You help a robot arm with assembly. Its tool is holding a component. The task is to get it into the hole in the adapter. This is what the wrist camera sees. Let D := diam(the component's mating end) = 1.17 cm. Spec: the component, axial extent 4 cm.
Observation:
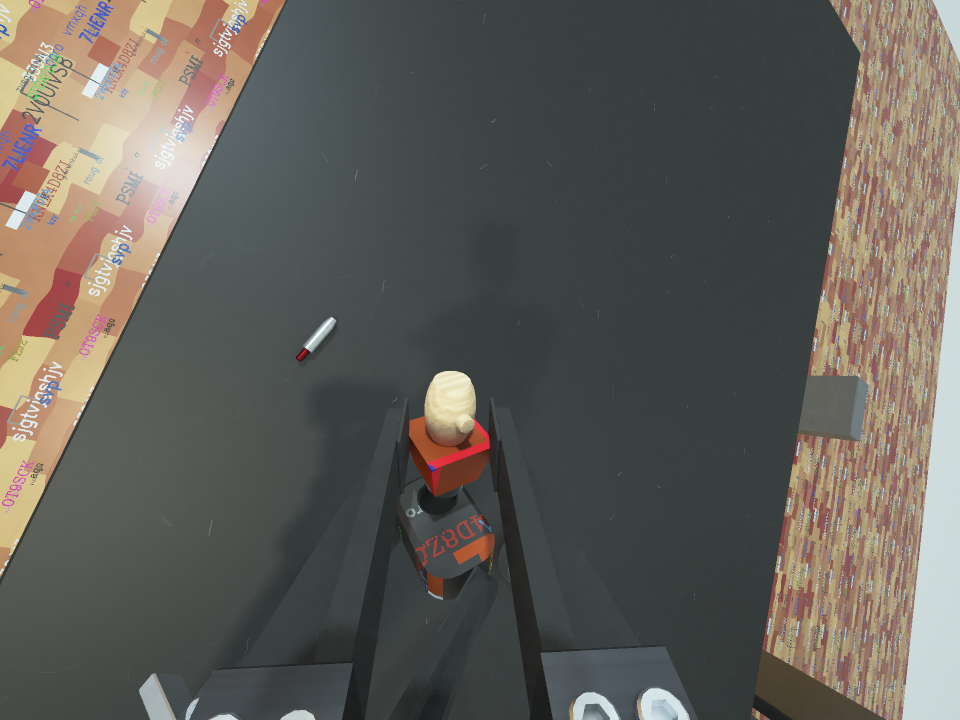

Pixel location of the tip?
[444, 483]

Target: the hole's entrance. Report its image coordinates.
[437, 496]

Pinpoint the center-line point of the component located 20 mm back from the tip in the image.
[448, 436]

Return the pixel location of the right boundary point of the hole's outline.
[456, 495]

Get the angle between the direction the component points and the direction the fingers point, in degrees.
84

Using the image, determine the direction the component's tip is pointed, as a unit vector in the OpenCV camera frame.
[-0.09, 0.85, 0.52]

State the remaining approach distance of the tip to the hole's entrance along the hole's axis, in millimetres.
11.8 mm

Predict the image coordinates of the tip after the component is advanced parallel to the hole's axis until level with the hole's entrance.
[445, 505]

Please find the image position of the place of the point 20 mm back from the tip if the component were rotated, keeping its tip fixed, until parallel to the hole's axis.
[444, 440]

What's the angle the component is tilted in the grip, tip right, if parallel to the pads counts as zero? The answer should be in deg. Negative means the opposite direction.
-3

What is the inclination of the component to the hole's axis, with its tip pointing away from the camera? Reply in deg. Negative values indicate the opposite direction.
-5

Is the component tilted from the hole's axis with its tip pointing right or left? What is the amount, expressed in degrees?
3° left

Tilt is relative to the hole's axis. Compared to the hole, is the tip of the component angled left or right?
Left.
